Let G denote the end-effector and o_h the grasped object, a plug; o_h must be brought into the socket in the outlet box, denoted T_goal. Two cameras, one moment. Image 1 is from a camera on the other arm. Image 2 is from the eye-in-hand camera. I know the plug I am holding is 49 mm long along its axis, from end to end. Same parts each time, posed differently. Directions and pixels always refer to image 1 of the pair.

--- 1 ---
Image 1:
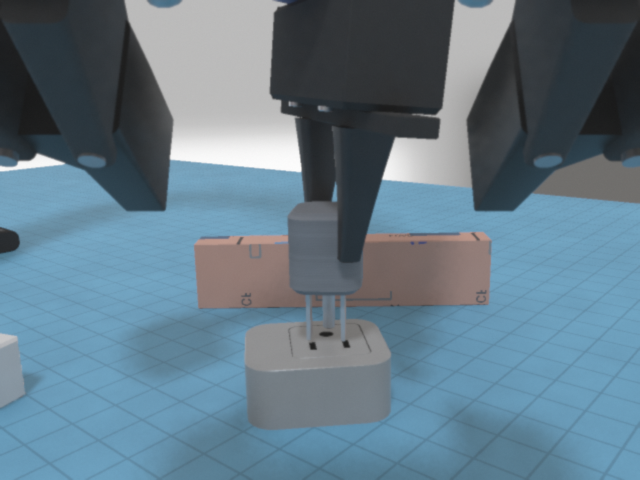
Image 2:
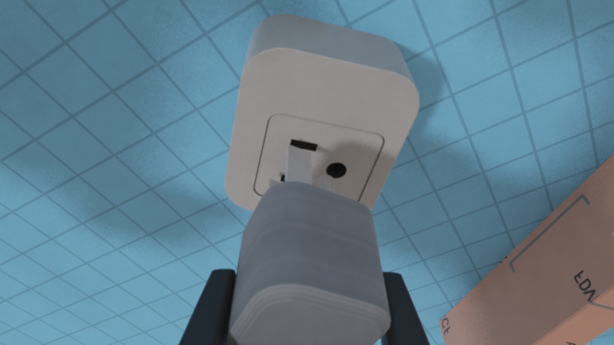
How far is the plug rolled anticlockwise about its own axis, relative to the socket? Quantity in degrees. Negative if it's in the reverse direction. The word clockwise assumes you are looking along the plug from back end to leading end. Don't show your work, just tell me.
-12

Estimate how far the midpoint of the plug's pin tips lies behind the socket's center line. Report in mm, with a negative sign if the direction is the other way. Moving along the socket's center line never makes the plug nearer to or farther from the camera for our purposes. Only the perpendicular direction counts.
-3.0

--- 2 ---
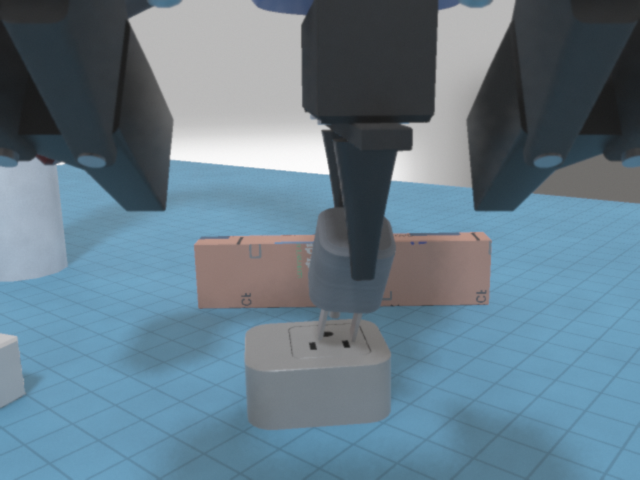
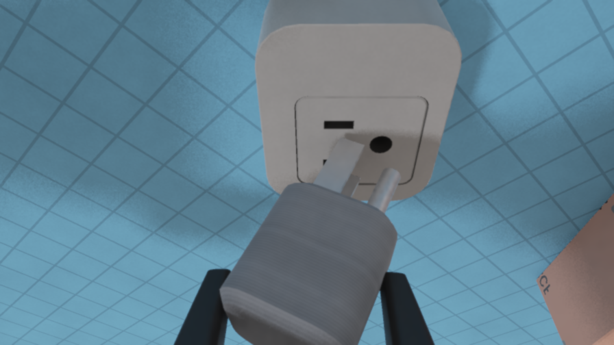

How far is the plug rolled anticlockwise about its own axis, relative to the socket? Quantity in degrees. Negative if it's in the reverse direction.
-1

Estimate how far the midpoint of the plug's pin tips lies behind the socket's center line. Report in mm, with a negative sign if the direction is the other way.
3.3

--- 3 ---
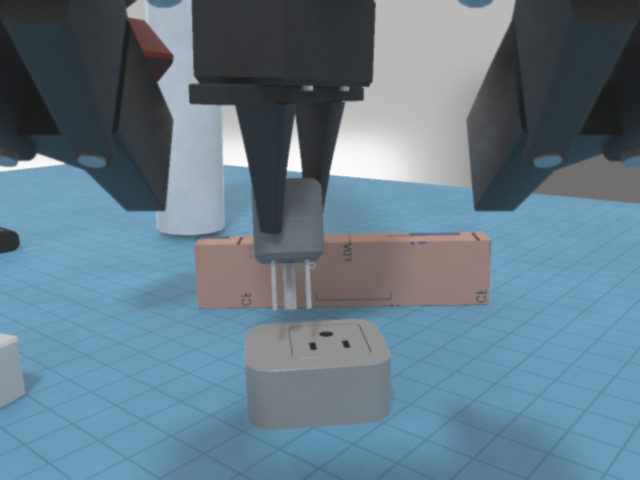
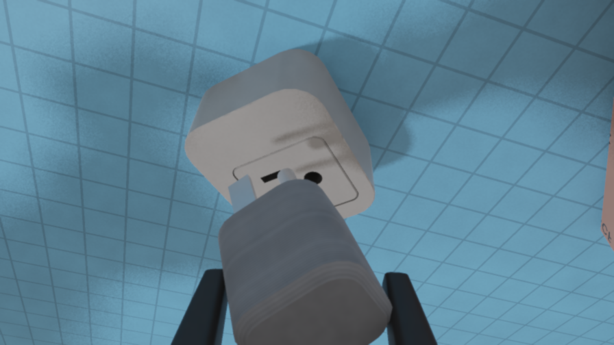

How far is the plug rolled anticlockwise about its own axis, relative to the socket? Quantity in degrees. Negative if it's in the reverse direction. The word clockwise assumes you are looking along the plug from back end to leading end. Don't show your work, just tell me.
0

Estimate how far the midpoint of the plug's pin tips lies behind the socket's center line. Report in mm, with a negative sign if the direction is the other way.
-1.6

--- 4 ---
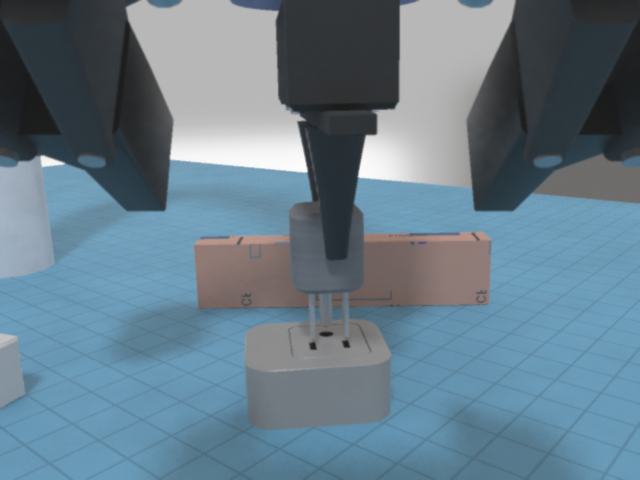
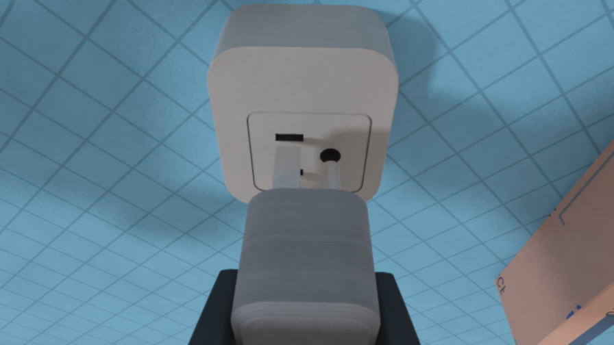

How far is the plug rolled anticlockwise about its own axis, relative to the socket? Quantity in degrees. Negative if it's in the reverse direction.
0

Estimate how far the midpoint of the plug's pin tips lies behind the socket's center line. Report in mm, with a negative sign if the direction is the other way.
0.0

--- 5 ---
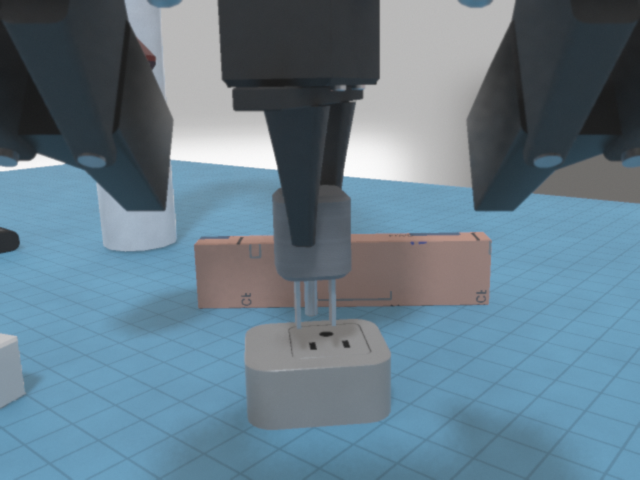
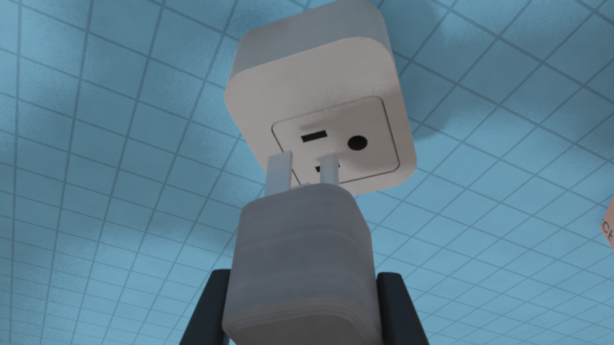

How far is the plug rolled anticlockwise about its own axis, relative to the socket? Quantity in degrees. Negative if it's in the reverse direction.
3

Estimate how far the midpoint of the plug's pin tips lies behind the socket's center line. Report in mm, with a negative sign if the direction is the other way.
-7.4

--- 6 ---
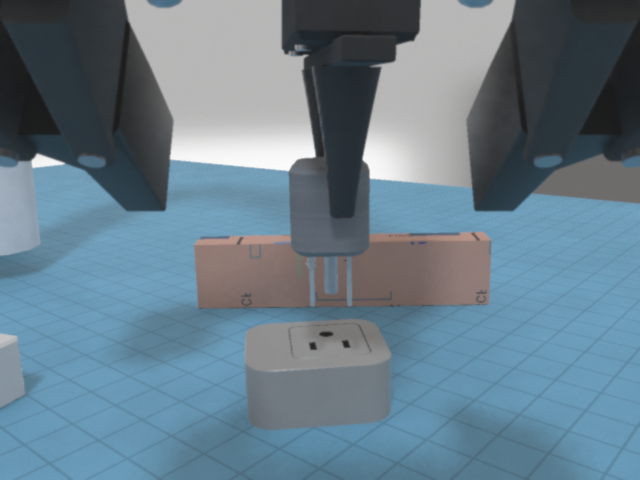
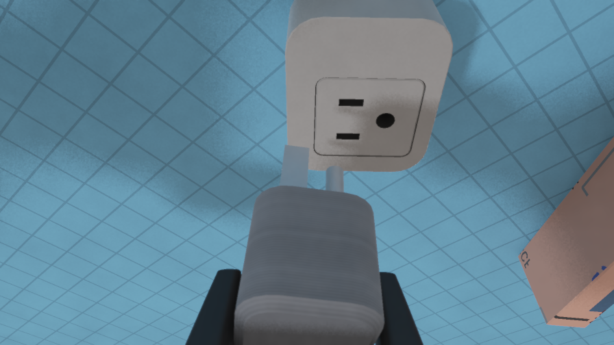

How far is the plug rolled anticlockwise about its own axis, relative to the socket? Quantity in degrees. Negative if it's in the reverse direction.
-7

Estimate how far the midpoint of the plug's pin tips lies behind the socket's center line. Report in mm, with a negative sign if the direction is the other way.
-16.1
